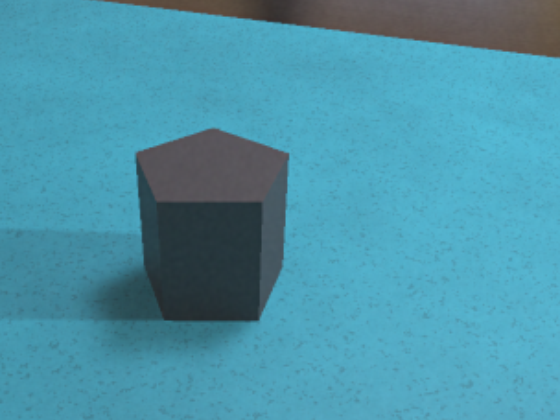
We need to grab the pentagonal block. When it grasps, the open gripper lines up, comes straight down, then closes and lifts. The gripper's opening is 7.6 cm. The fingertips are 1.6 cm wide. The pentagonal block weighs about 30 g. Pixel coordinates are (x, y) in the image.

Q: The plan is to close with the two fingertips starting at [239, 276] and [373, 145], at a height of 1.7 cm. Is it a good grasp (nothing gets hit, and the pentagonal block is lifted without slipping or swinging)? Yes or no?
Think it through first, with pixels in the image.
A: Way in: clear.
The fingers overlap it by 1.8 cm from their tips.
They meet a corner or a slope.
That's too steep for friction to hold.
Answer: No
